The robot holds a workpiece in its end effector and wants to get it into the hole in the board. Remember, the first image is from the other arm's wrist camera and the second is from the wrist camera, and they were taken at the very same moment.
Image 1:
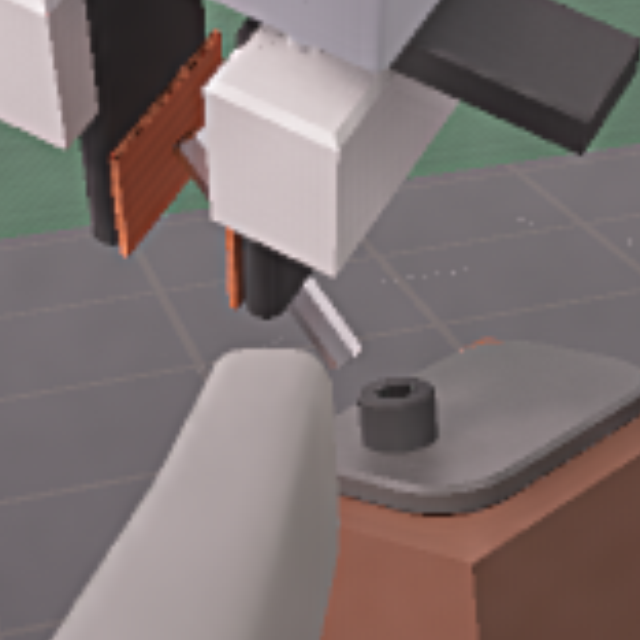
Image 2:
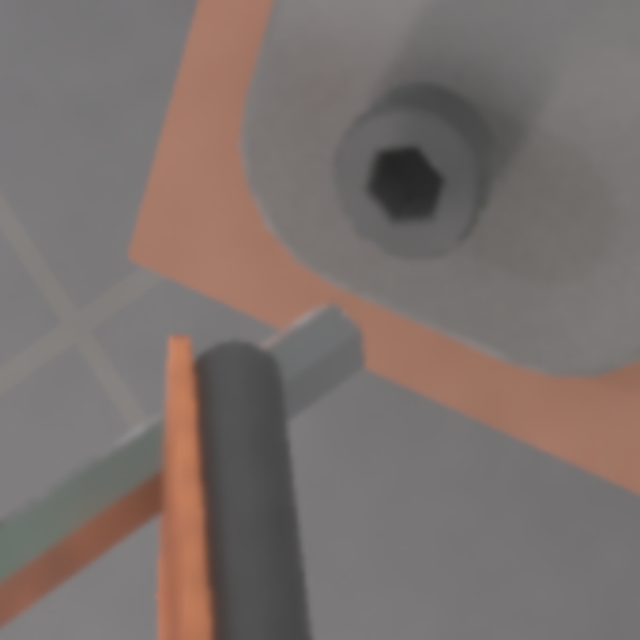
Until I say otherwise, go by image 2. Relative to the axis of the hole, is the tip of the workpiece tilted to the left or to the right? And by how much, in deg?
Right, 26°

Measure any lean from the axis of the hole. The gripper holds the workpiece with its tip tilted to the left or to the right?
The tip is tilted to the right.
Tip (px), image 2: x=341, y=335

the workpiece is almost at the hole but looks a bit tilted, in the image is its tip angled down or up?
its tip is angled up.

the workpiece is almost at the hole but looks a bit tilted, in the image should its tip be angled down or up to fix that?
its tip should be angled down.

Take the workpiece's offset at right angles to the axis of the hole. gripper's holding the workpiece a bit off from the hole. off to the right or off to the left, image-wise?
to the left

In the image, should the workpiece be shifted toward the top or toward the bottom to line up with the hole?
Toward the top

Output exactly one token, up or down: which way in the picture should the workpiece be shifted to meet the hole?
up
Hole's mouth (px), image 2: x=405, y=184

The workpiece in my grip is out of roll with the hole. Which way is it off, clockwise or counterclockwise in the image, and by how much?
Counterclockwise, by 18°.

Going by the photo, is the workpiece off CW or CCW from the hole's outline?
It's off 18° CCW.
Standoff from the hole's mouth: 7.0 mm
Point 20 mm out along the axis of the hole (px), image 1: x=382, y=241
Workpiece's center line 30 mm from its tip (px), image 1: x=205, y=163
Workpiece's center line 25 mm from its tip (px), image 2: x=48, y=538
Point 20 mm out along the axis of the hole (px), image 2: x=328, y=287
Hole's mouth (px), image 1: x=395, y=390
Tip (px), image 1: x=347, y=359
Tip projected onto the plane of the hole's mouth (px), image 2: x=367, y=297
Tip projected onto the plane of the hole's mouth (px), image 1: x=352, y=411

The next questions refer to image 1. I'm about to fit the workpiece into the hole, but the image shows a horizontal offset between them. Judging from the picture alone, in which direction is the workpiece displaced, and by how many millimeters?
Left, 5.7 mm.

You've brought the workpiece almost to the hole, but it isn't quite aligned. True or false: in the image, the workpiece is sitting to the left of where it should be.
True
